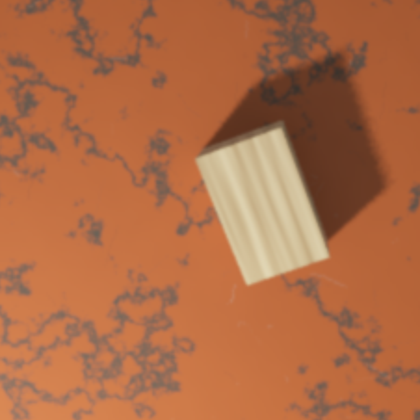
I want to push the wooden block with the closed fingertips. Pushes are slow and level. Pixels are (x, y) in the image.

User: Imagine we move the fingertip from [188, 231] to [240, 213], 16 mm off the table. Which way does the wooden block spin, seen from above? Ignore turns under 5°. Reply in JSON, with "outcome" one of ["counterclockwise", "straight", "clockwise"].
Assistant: {"outcome": "straight"}
